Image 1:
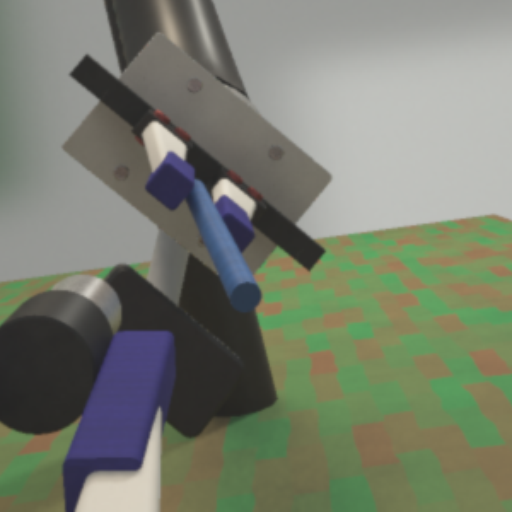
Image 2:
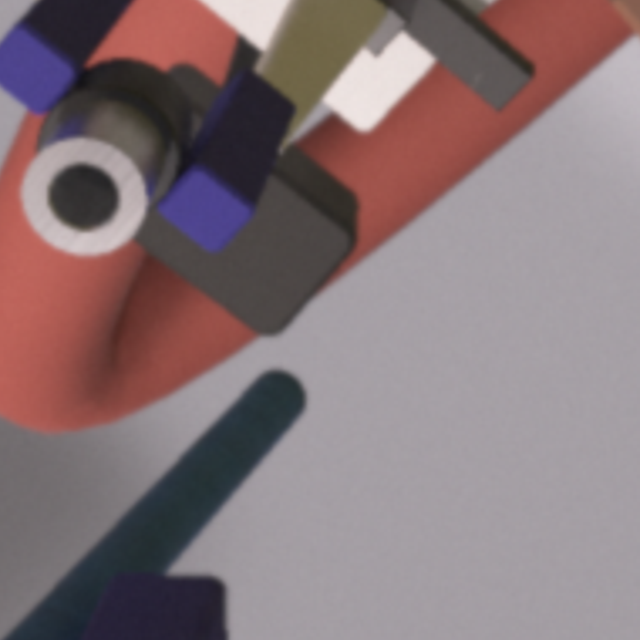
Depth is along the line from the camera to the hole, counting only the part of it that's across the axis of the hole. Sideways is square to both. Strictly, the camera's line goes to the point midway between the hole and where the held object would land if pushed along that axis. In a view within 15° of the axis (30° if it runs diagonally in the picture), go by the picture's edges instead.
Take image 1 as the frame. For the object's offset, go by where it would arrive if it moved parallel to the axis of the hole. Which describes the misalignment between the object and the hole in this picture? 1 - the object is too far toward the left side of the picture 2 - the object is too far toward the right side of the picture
2

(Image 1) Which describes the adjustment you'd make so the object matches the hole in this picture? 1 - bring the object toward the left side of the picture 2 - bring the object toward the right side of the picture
1

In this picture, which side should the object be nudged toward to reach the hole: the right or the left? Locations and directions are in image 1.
It should be nudged toward the left.

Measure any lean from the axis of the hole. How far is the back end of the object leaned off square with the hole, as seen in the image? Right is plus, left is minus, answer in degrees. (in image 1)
-16°

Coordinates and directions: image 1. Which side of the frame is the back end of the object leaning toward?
Left
